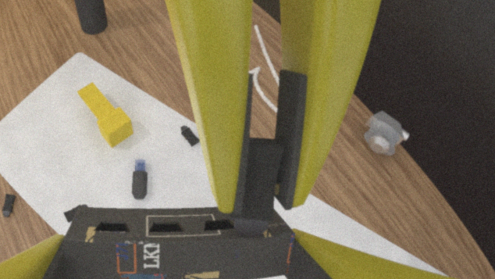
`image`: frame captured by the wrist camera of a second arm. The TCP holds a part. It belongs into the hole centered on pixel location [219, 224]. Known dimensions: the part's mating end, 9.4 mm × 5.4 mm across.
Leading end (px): [249, 233]
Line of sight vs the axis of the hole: 62°
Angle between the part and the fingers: 0°
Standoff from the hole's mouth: 1 mm
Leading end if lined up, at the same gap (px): [219, 222]
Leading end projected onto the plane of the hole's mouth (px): [249, 235]

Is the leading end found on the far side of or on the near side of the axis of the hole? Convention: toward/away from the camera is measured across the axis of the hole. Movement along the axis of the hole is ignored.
Near side

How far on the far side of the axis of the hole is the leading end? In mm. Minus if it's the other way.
-6

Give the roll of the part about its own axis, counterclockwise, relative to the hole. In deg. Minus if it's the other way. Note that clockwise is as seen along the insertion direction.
-19

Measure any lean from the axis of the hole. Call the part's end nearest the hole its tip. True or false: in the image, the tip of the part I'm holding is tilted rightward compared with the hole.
False

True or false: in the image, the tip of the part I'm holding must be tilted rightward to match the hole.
True

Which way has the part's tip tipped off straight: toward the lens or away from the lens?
Away from the lens, by 4°.

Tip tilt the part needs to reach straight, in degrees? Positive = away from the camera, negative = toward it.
-4°
